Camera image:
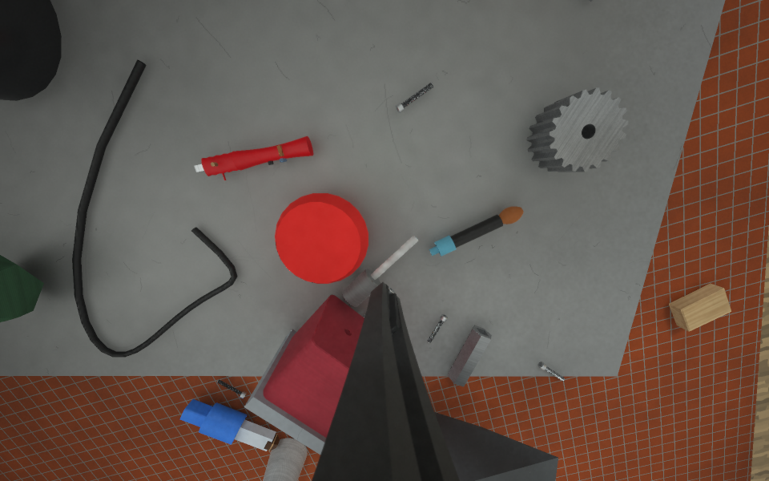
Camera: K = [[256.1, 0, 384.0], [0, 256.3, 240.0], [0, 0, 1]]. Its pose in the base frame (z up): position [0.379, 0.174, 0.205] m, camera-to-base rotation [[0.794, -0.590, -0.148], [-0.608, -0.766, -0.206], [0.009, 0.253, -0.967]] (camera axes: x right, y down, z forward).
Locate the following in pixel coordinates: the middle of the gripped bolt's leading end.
(365, 317)
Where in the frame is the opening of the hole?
(347, 332)
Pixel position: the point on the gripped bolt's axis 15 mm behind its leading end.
(382, 299)
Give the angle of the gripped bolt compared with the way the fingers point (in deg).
91°
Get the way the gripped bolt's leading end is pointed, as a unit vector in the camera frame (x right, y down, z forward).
[-0.66, 0.73, 0.18]
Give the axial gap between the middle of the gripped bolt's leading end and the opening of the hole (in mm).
13.9 mm
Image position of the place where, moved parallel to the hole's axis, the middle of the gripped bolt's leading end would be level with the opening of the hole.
(349, 333)
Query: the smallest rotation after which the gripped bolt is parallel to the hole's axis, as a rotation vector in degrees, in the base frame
[0, -1, 0]
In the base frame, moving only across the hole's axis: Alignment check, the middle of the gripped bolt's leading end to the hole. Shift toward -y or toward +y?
+y
